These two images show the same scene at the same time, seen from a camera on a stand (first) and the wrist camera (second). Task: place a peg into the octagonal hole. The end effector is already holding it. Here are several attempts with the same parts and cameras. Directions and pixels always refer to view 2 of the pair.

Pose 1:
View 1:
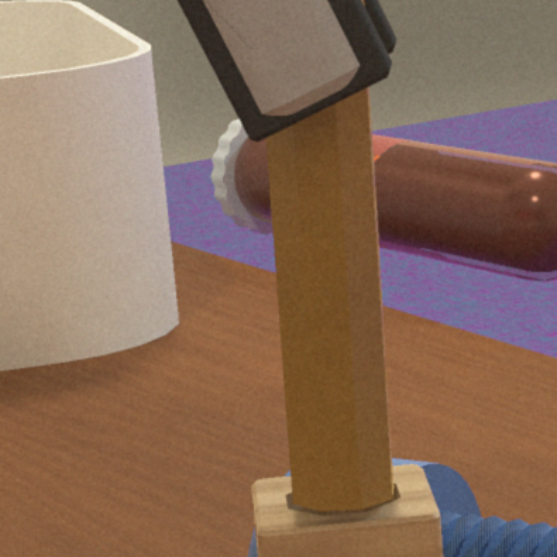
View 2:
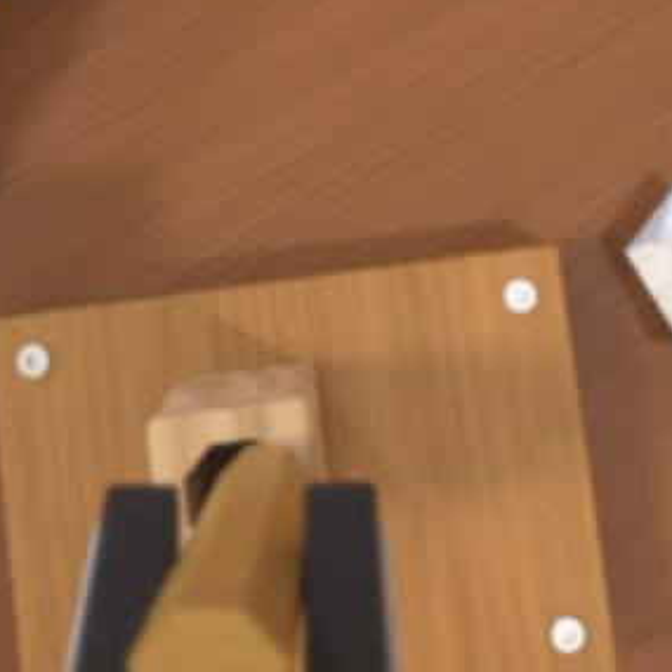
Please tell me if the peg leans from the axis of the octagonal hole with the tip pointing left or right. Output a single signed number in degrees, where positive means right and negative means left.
1
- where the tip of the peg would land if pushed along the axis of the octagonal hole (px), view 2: (267, 491)

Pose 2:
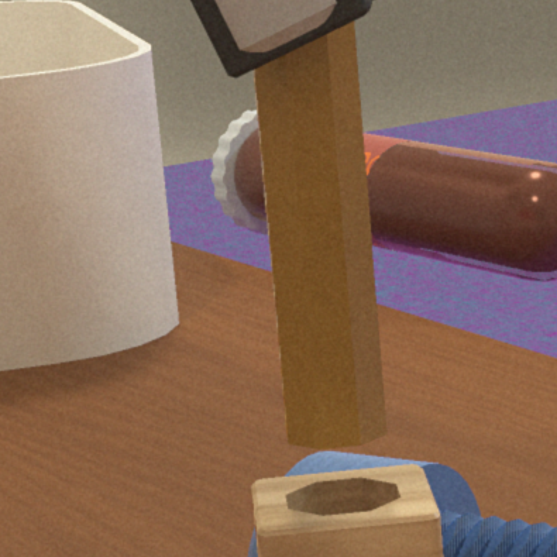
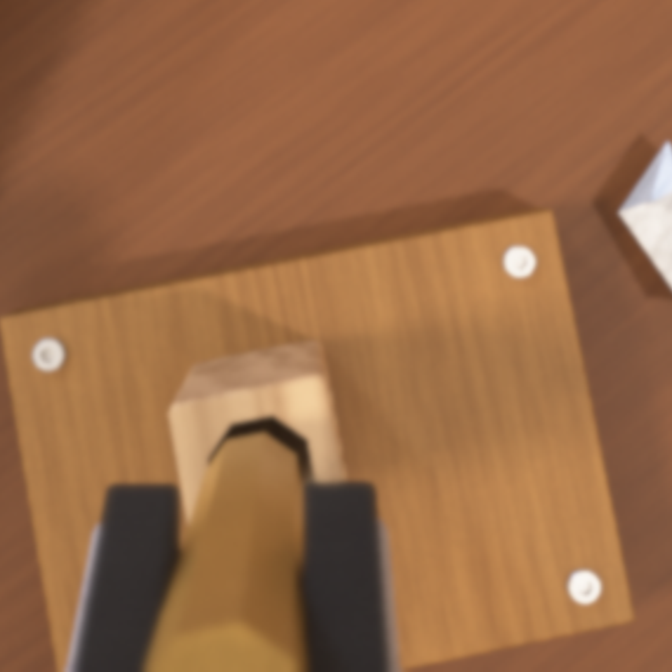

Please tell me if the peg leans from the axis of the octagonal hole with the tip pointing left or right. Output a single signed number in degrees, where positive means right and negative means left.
0
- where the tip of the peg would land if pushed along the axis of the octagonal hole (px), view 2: (255, 472)

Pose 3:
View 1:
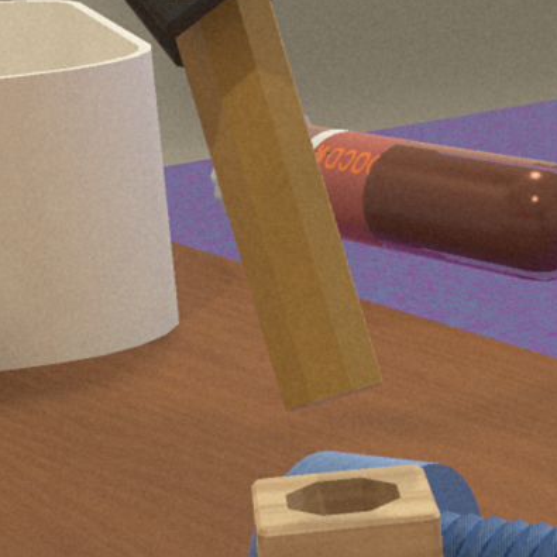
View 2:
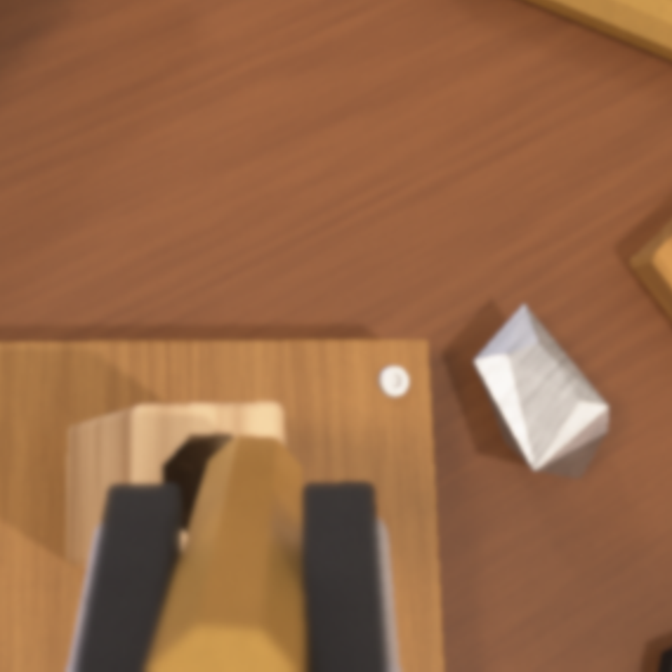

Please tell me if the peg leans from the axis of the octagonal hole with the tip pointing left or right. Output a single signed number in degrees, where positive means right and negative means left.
17
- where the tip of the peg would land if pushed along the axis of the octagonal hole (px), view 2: (227, 485)

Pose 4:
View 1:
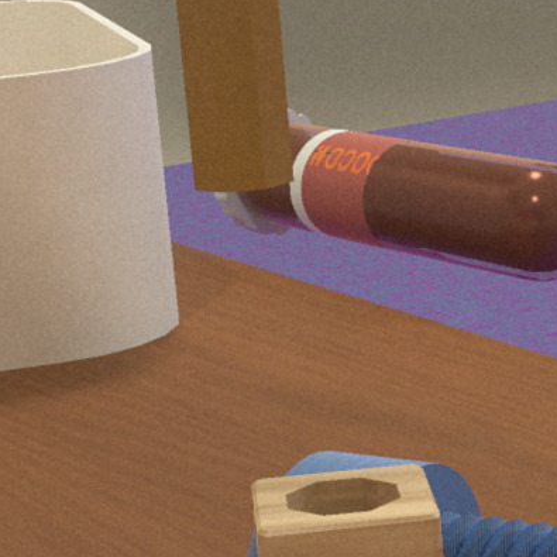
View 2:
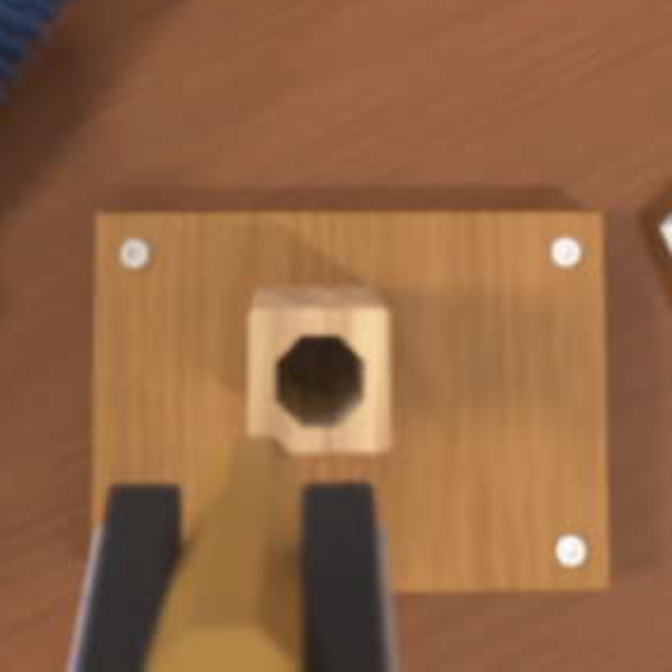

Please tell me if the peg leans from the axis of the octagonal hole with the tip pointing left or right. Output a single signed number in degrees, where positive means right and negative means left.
0
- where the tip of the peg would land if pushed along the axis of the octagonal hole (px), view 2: (260, 437)

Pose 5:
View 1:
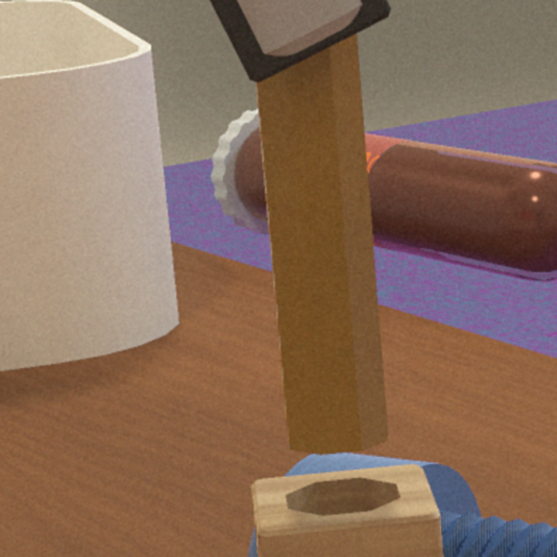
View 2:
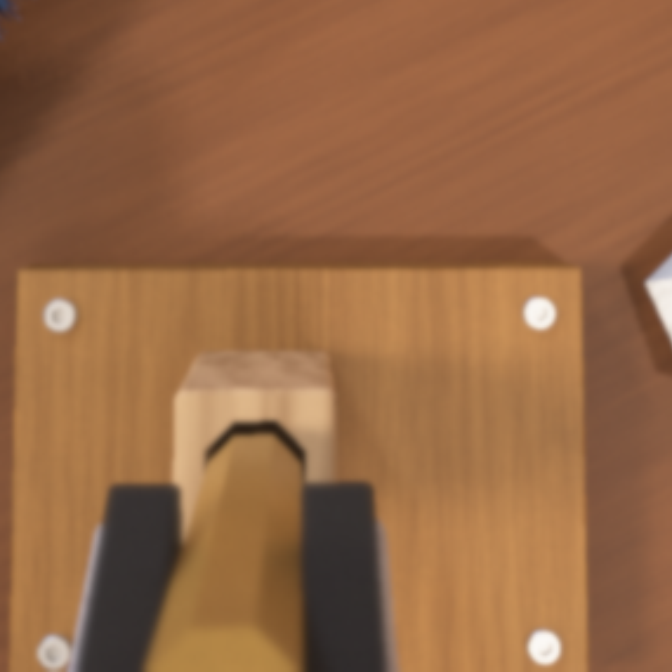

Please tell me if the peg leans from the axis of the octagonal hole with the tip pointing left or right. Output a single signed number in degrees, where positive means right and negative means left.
0
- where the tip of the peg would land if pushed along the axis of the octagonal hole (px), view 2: (255, 473)

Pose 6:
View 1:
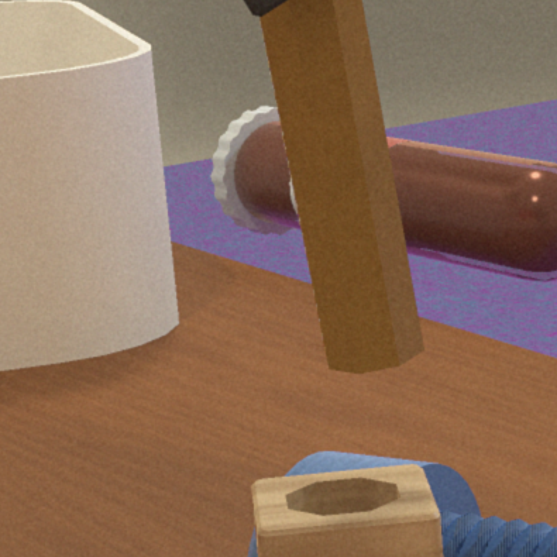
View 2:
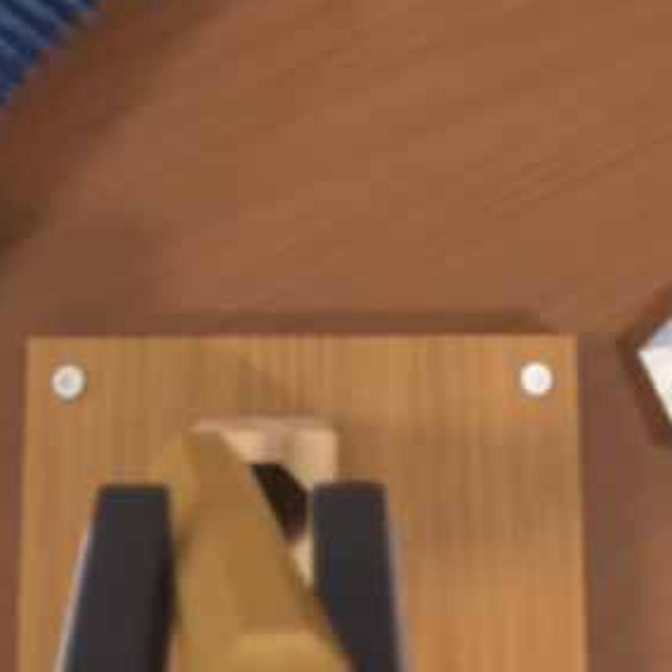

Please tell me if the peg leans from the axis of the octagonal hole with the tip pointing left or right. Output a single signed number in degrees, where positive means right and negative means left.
-7
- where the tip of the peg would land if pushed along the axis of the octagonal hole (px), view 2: (205, 470)
